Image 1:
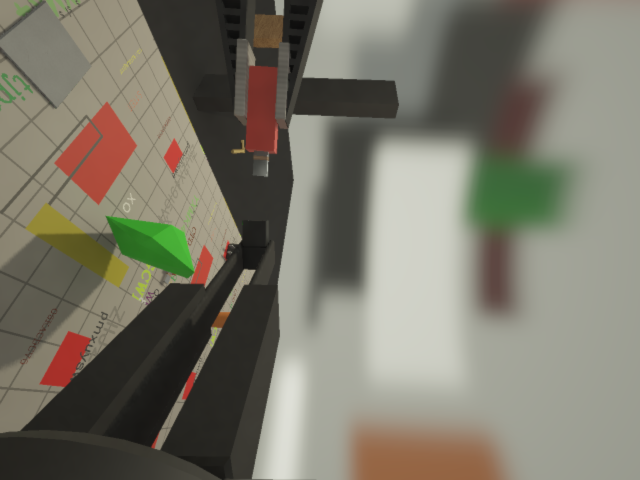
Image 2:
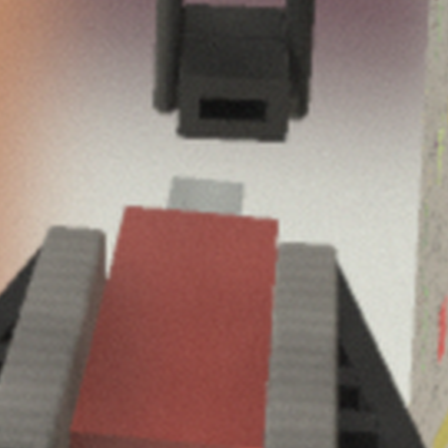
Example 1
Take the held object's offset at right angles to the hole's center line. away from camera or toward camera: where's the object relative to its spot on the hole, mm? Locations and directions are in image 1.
toward camera, 1.1 mm
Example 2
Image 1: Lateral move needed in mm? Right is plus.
-2.8 mm
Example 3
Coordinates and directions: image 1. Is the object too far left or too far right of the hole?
right
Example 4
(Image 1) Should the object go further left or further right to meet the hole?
left
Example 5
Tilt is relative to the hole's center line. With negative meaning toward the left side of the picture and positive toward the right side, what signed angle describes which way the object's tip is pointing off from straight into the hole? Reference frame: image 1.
-3.3°
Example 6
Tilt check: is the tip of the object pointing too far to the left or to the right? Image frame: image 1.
left
